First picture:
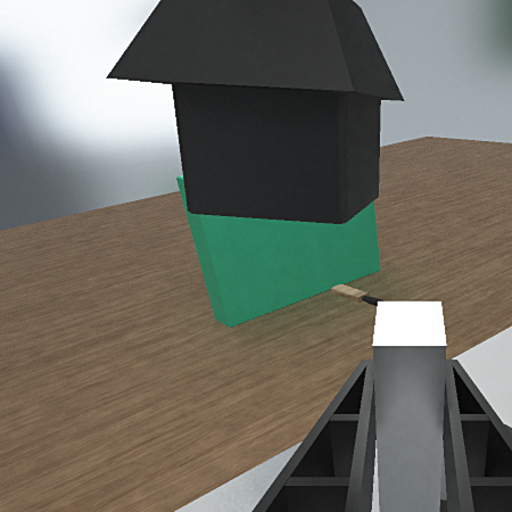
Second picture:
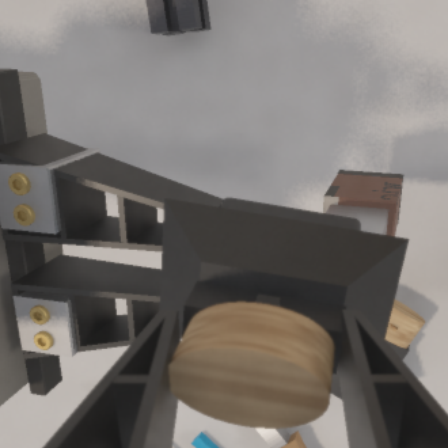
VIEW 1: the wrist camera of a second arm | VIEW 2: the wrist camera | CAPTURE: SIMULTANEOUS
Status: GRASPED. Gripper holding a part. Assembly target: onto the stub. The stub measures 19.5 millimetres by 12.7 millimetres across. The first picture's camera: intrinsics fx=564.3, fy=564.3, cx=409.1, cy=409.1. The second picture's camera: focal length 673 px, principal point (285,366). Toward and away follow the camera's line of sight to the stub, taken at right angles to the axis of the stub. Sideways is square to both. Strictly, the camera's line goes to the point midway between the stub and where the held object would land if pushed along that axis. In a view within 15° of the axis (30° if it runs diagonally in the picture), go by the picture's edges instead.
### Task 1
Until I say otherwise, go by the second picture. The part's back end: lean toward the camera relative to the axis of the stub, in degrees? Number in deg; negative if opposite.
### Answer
-1
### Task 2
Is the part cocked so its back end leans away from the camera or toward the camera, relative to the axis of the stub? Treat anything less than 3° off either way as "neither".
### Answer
neither
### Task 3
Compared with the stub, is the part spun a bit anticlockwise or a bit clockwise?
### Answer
clockwise
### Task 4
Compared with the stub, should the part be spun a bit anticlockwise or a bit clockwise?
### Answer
anticlockwise
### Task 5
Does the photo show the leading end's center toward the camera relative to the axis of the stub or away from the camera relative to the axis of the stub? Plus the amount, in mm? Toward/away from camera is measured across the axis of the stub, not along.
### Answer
toward, 13.6 mm
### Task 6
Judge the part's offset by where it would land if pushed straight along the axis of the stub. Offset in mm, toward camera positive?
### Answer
13.6 mm
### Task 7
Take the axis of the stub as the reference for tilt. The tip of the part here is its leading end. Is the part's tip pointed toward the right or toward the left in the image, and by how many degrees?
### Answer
Toward the left, 6°
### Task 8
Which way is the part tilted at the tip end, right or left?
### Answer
Left
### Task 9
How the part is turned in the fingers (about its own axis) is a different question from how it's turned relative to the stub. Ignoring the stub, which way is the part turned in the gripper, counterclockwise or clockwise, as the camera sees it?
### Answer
It's turned clockwise in the gripper.
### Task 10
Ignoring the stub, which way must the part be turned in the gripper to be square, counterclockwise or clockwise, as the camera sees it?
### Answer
It must be turned counterclockwise in the gripper.
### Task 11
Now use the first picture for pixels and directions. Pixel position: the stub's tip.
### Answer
(409,321)
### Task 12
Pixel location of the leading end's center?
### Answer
(295,204)
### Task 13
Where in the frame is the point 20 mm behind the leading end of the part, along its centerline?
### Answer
(288,50)
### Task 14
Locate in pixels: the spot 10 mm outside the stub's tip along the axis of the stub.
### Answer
(409,269)
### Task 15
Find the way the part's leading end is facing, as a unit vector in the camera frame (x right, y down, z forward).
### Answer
[-0.05, 0.88, 0.47]
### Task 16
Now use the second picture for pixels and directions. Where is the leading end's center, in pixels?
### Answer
(285,257)
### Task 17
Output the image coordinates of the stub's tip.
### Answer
(329,299)
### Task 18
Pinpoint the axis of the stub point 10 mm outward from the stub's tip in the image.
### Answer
(323,314)
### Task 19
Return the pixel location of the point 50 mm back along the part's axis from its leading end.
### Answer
(248,383)
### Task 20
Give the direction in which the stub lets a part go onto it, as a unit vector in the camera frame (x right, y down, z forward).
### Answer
[0.20, -0.46, 0.87]
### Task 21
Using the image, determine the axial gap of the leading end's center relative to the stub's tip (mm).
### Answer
22.9 mm
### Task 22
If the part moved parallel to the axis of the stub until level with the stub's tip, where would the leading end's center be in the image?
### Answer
(303,227)
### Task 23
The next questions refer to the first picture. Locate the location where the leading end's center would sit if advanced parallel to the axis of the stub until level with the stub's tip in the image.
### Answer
(309,339)
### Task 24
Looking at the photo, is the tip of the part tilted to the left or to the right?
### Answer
To the left.
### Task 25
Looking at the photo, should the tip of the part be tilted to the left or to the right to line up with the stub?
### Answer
To the right.
